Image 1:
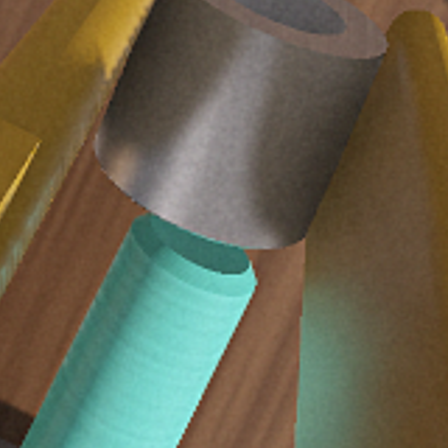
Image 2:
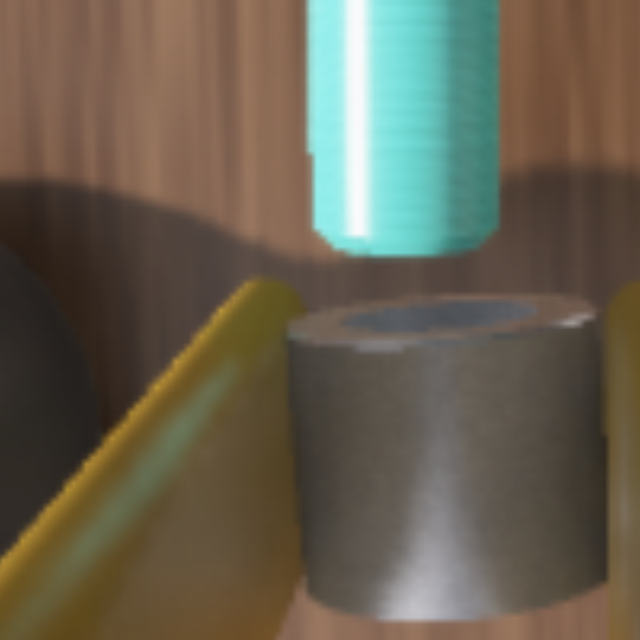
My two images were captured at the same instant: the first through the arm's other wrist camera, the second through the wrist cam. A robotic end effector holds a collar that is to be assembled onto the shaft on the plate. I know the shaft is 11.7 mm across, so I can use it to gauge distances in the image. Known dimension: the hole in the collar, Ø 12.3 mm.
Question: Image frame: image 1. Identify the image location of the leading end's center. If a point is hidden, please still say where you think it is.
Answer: [202, 182]

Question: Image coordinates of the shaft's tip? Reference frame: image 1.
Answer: [200, 241]

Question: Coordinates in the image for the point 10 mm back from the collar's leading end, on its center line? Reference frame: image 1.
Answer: [247, 75]

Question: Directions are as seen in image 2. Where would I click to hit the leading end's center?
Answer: [439, 315]

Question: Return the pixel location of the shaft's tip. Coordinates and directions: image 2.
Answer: [406, 242]

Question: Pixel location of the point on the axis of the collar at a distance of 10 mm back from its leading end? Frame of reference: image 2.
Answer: [451, 471]

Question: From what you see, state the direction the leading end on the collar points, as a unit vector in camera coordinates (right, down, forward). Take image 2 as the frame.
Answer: [-0.07, -1.00, 0.06]

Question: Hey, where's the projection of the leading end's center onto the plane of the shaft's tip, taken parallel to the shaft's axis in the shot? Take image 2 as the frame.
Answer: [439, 243]

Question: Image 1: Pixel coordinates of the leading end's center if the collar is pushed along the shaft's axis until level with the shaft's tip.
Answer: [178, 231]

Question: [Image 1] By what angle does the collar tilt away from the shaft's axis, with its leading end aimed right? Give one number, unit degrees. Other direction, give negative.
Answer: 4

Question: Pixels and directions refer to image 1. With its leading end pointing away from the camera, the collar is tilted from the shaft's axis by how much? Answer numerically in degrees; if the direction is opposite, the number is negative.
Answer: 3

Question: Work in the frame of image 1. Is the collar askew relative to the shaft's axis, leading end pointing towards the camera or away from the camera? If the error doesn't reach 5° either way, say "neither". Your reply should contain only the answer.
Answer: neither
